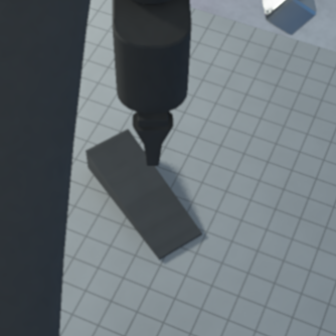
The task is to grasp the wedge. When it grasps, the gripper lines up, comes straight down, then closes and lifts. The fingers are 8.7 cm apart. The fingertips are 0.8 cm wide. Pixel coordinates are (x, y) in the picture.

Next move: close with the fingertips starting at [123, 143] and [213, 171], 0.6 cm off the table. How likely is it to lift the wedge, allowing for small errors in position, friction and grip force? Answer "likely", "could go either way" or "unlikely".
unlikely
